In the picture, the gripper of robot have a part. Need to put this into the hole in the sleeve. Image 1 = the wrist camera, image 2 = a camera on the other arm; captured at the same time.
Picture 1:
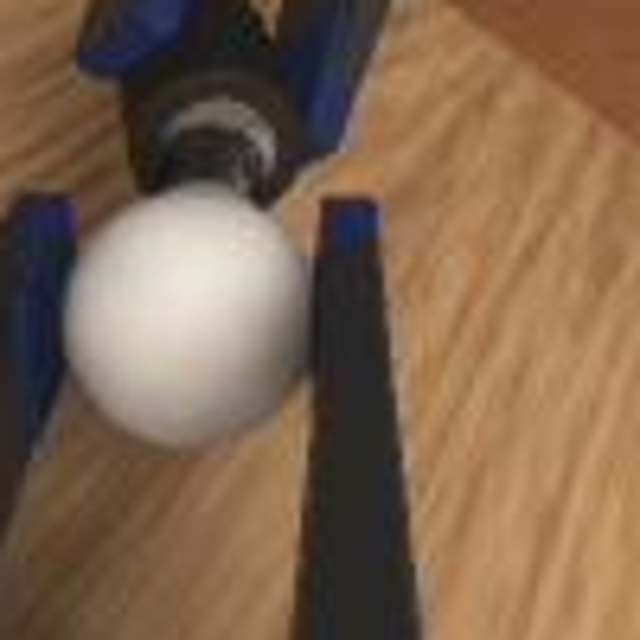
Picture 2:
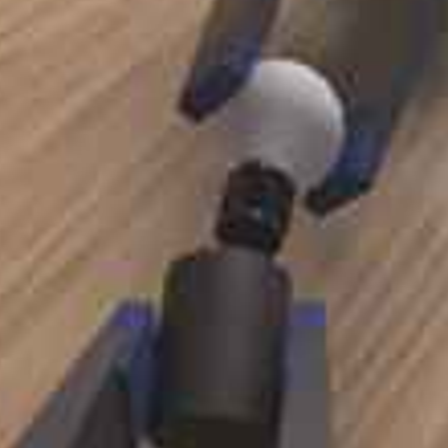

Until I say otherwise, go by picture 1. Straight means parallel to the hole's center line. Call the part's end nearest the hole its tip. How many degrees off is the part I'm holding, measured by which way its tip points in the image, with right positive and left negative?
11°

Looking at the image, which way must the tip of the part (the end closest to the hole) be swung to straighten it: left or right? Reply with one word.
left

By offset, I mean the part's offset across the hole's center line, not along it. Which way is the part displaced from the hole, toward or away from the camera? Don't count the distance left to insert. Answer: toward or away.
toward

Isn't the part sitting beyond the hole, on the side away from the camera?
No

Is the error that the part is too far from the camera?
No
